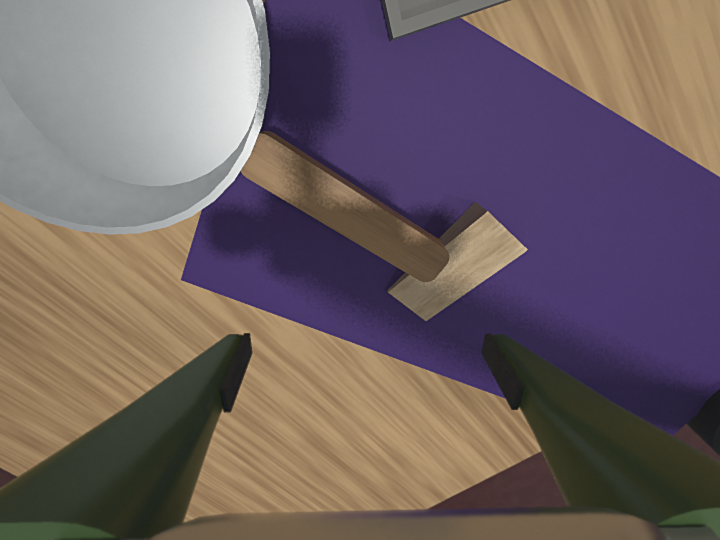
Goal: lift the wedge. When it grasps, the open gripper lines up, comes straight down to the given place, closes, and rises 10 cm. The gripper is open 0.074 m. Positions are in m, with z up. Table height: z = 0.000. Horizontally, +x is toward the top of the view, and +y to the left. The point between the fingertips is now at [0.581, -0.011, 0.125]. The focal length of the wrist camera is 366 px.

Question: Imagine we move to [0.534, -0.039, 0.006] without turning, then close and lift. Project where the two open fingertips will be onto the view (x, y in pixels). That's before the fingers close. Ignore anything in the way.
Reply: [343, 291] and [452, 292]

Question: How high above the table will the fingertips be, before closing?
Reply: 0.006 m

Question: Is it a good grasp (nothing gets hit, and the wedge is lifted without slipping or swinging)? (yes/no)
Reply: no
